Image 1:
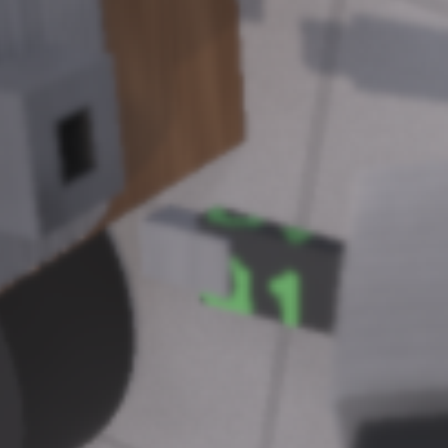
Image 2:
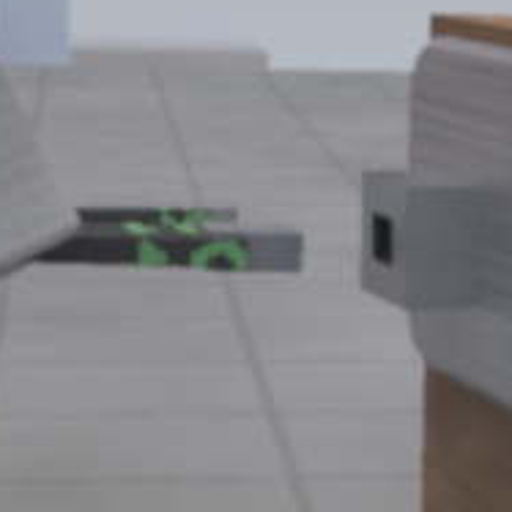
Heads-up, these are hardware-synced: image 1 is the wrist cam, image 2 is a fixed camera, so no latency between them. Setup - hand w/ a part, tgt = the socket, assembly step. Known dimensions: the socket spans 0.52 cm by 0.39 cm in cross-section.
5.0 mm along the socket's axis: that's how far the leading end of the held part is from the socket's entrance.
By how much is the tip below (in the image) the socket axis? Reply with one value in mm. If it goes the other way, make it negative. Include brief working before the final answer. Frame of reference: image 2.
Tip at (295, 248), socket at (382, 239)
Gap along the axis ≈ 5.0 mm
Pushed straight in, it lands at (354, 246)
Its miss has a component of 6.6 px down in the image
Scale that way ≈ 12.28 px/mm
Offset = 6.6 / 12.28 = 0.5 mm
Answer: 0.5
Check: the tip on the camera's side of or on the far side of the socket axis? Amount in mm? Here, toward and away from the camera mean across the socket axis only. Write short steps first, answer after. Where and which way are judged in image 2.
Image 2: tip at (295, 248), socket at (382, 239)
Image 1: tip at (154, 239), socket at (76, 145)
Let g be the gap along the axis, d the offset away from image 2's camera, and s the offset downward in image 2
s ≈ 0.5 mm
In image 2 it looks 7.1 mm out along the axis: 0.95 g + 0.31 d = 7.1
In image 1 it looks 5.7 mm across the axis (down is positive): 0.8 d - 0.59 s = 5.7
Solving: g = 5.0 mm, d = 7.5 mm
Answer: Far side, 7.5 mm
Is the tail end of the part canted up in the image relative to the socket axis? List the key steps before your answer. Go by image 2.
Tip at (295, 248)
10 mm back along its center line: (174, 245)
If it were straight, that would be at (174, 251)
The difference has a component of 5.9 px up in the image
At about 12.45 px/mm, that's 5.9 / 12.45 = 0.5 mm
Its tail end leans asin(0.5 / 10) = 3° that way, so its tip points down in the image
Answer: Yes
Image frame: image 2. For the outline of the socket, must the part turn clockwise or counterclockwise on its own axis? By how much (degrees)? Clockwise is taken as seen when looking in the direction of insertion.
Counterclockwise, 3 degrees
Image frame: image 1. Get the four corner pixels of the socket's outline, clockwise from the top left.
(54, 121), (90, 103), (97, 168), (62, 188)
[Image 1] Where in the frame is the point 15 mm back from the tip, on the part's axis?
(323, 284)
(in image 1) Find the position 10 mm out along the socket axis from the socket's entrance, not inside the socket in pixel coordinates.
(190, 169)
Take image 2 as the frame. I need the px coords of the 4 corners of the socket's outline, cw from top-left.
(372, 210), (393, 219), (392, 268), (371, 258)
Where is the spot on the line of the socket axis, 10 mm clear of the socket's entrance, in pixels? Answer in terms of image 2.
(260, 242)
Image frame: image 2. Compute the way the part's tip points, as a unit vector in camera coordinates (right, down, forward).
[0.91, 0.00, 0.42]
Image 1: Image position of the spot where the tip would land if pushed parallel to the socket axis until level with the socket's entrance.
(100, 227)
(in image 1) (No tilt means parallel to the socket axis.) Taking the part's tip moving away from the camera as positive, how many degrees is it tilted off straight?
2°
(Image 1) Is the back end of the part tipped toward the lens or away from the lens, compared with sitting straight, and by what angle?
Toward the lens, 2°
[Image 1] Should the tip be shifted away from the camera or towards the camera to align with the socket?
Towards
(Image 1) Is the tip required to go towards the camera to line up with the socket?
Yes
